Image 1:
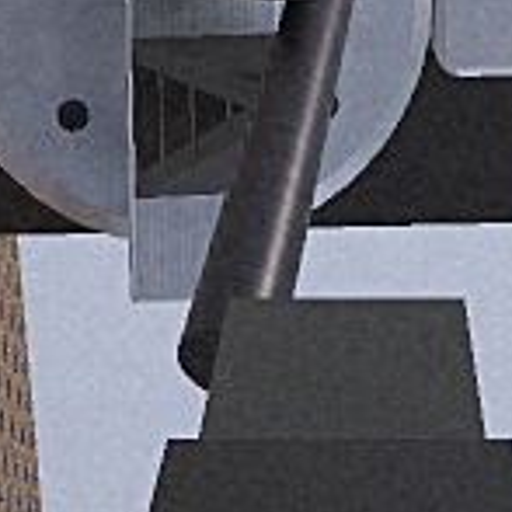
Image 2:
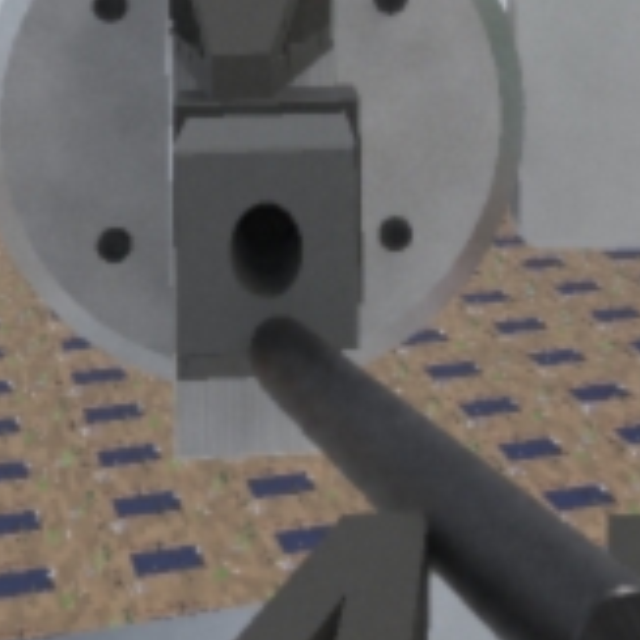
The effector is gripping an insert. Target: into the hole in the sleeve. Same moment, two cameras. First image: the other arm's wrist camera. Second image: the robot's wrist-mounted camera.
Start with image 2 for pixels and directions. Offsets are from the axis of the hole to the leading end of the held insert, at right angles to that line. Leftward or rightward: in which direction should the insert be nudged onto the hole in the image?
Leftward

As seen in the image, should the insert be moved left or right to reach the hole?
Left

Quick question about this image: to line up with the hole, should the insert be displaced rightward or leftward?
It should be displaced leftward.

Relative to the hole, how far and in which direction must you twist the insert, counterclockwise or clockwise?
Twist it 26° clockwise.

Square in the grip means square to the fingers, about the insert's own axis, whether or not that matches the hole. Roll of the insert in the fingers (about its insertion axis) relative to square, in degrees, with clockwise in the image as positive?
-28°

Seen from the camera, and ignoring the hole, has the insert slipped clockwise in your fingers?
No

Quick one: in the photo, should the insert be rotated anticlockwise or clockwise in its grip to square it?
It should be rotated clockwise in its grip.

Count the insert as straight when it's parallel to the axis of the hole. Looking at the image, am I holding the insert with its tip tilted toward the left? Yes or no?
Yes

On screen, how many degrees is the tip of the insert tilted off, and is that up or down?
4°, down

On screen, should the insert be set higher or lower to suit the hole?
higher

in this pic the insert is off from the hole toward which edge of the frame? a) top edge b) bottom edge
b

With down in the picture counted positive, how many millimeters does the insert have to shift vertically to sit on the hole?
-9.2 mm
